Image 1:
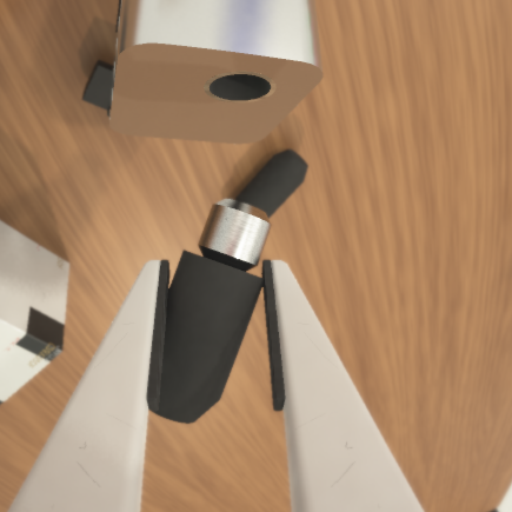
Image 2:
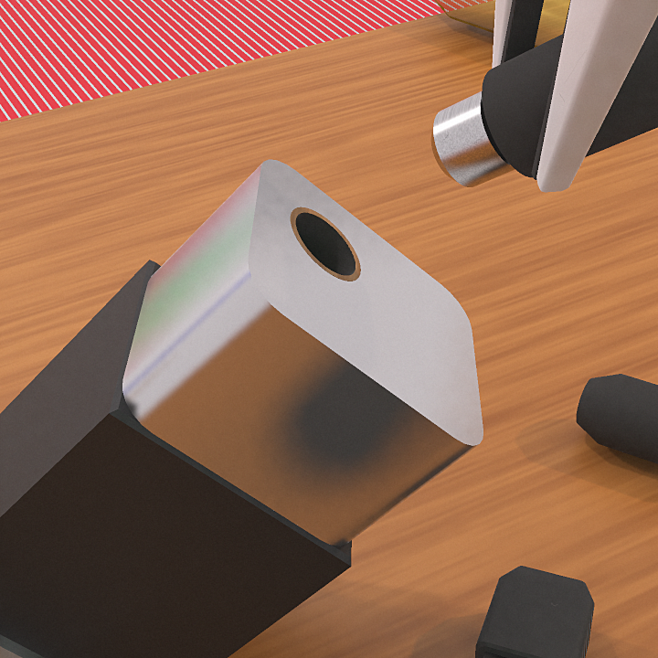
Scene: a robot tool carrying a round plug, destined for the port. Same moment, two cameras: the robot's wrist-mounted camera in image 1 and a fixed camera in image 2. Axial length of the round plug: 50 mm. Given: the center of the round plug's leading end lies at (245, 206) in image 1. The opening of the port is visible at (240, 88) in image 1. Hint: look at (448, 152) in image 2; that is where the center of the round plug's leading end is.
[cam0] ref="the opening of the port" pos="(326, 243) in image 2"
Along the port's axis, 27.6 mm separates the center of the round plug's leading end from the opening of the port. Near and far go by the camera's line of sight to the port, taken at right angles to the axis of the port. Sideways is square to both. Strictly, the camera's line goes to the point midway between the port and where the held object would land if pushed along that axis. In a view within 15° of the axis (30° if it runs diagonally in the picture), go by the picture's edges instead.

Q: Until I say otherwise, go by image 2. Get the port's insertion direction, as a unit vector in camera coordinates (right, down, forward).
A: [-0.66, 0.59, 0.46]
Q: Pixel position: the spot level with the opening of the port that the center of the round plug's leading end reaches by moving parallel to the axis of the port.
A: (342, 250)
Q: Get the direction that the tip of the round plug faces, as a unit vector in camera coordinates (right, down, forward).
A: [-0.74, 0.27, 0.61]
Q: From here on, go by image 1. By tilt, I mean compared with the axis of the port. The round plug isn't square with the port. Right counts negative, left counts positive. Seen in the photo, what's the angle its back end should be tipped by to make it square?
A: -20°
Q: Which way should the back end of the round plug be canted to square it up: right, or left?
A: It should be canted right.
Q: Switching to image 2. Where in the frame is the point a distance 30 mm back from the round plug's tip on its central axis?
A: (600, 84)
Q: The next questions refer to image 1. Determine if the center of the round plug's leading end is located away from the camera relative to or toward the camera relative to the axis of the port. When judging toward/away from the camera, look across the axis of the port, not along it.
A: away
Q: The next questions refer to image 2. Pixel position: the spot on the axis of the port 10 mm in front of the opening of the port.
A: (363, 209)
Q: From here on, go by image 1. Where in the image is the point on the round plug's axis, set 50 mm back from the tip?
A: (170, 409)
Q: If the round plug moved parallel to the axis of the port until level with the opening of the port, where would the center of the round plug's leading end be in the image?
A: (243, 95)
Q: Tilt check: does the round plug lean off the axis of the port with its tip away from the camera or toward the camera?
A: toward
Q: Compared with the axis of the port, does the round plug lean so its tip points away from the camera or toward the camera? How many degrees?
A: toward, 4°
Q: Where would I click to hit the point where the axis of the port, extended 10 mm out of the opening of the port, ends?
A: (240, 127)
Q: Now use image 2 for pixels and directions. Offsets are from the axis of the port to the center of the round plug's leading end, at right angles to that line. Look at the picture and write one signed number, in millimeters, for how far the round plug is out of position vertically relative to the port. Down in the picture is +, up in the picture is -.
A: +3.0 mm
